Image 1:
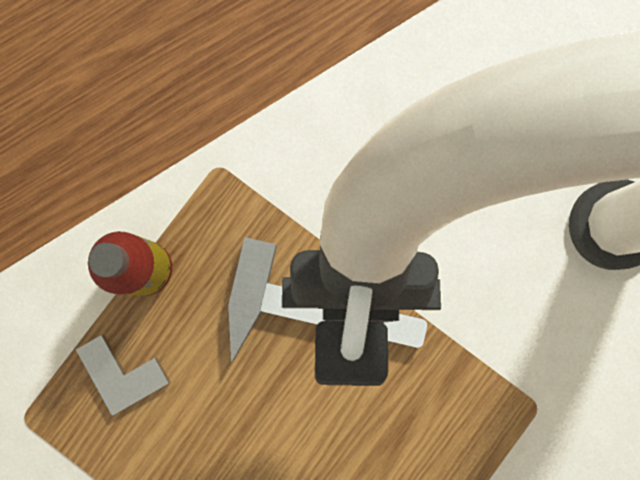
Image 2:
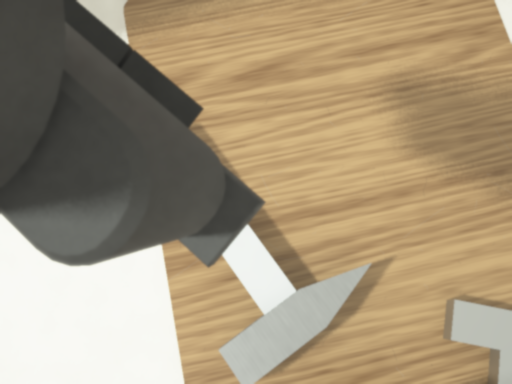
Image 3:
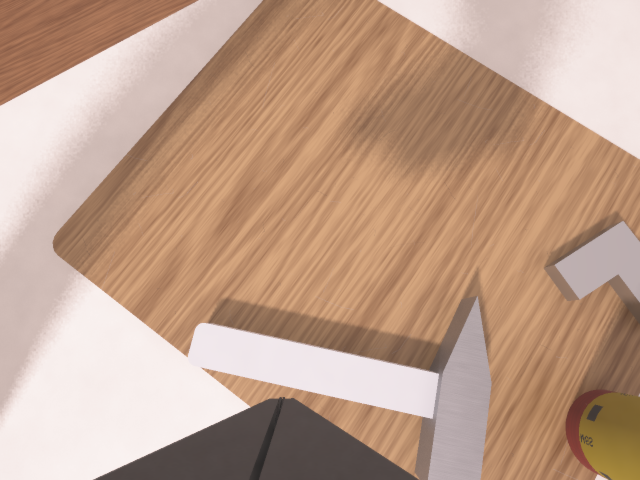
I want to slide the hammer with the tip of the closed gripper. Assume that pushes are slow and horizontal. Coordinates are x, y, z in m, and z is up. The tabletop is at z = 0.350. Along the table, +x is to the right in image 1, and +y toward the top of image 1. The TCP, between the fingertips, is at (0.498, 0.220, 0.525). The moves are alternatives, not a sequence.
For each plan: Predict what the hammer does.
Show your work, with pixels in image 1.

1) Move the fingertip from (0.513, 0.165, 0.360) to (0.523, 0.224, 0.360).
Center of mass: (257, 291)
Path: (366, 372) to (376, 312)
Looking along the push, its line passes 0.119 m right of the center of mass.
Pushing on the right turns it counterclockwise.
Answer: It slides, and turns counterclockwise by about 15° (seen from above).

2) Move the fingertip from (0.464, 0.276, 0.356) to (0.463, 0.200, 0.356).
Center of mass: (257, 291)
Path: (316, 259) to (315, 336)
Looking along the push, its line passes 0.057 m left of the center of mass.
Pushing on the left turns it clockwise.
Answer: It slides, and turns clockwise by about 35° (seen from above).

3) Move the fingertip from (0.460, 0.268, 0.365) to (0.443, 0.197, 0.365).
Center of mass: (257, 291)
Path: (311, 266) to (295, 339)
Looking along the push, its line passes 0.046 m left of the center of mass.
Pushing on the left turns it clockwise.
Answer: It slides, and turns clockwise by about 45° (seen from above).

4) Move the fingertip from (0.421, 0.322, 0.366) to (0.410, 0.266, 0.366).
Center of mass: (257, 291)
Path: (272, 212) to (261, 269)
Looking along the push, its line passes 0.001 m right of the center of mass.
That leaves almost no lever to turn it.
Answer: It slides along with almost no turn.

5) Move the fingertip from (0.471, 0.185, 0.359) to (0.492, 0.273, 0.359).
Center of mass: (257, 291)
Path: (323, 352) to (344, 262)
Looking along the push, its line passes 0.076 m right of the center of mass.
Pushing on the right turns it counterclockwise.
Answer: It slides, and turns counterclockwise by about 50° (seen from above).

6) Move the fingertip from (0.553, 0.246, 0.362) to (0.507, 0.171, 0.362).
Center of mass: (257, 291)
Path: (407, 289) to (360, 367)
Looking along the push, its line passes 0.124 m left of the center of mass.
Pushing on the left turns it clockwise.
Answer: It slides, and turns clockwise by about 30° (seen from above).
